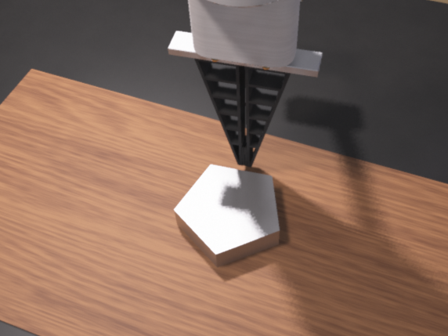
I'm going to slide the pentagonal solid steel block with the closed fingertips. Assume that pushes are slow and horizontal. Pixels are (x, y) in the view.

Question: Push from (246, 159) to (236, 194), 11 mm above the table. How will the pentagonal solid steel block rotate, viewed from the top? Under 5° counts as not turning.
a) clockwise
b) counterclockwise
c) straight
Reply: c
